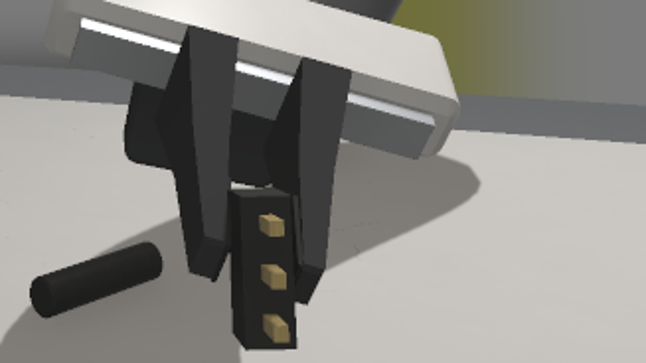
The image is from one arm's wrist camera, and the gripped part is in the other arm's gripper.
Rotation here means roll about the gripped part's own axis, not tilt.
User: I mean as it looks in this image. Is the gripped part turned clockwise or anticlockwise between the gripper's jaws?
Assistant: anticlockwise

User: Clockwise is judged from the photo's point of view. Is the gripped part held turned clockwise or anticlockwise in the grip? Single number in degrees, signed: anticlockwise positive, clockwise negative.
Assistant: 16

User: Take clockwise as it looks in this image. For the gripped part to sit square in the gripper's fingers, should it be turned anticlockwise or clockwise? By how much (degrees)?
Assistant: clockwise, 16°

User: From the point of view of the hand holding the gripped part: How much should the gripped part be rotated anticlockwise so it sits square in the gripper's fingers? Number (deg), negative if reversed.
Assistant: 16
